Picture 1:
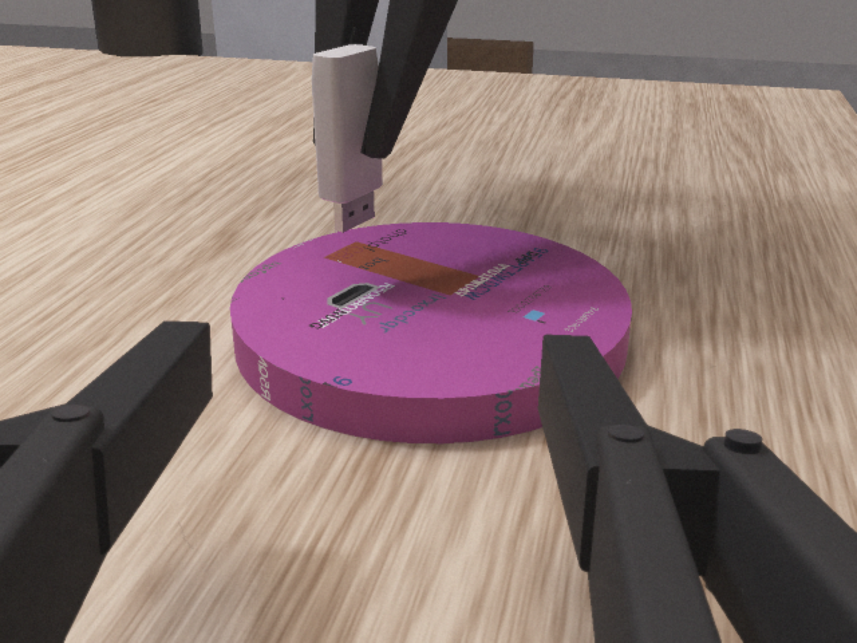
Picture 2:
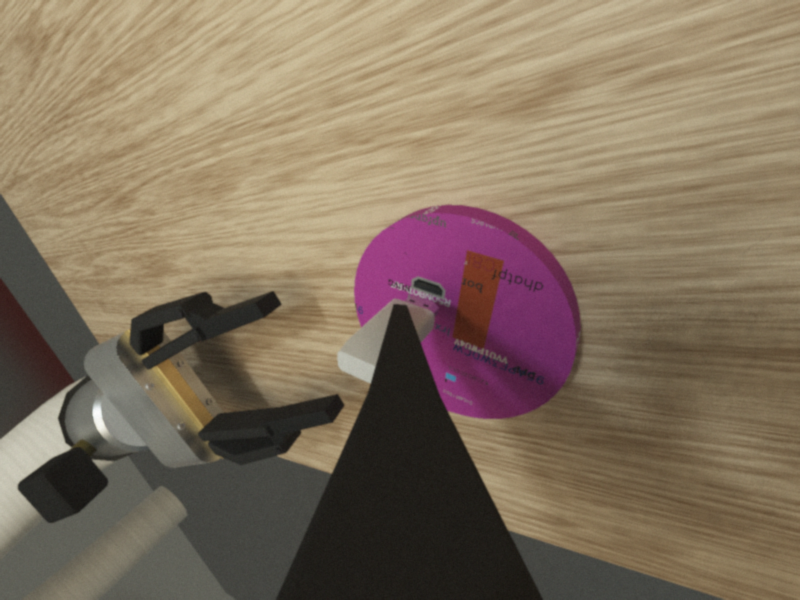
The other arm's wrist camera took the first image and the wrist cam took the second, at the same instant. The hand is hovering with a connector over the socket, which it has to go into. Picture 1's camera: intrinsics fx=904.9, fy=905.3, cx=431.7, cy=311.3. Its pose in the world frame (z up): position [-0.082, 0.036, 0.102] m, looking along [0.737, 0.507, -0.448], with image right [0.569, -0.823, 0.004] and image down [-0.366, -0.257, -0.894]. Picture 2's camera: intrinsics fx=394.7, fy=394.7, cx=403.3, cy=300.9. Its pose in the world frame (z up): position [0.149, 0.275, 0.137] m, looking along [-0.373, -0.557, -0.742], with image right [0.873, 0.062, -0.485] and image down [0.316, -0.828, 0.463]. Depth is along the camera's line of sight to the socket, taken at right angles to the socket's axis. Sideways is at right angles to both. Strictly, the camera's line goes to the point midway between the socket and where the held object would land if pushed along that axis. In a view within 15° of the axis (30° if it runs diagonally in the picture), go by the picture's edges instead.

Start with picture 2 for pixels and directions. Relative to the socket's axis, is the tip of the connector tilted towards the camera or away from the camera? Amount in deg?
0.0°
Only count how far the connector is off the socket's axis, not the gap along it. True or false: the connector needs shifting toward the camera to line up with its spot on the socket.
False
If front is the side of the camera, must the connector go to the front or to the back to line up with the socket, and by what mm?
To the back, 6.4 mm.
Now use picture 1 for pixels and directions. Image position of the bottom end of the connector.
(352, 223)
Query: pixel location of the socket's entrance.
(350, 294)
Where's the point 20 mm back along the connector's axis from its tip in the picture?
(349, 152)
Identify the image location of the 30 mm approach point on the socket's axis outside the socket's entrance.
(346, 190)
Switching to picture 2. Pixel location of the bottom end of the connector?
(423, 303)
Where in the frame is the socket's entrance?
(428, 286)
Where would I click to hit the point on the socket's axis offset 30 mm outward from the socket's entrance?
(395, 319)
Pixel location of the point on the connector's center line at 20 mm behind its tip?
(399, 327)
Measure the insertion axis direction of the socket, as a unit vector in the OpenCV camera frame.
[0.48, -0.46, 0.74]
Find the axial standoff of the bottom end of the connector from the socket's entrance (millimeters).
17.9
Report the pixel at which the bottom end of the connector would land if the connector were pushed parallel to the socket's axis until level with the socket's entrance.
(441, 284)
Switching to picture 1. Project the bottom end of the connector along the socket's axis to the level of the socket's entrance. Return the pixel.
(354, 283)
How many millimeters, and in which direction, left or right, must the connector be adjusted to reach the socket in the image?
1.2 mm, left
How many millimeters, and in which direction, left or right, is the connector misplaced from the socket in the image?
1.2 mm, right
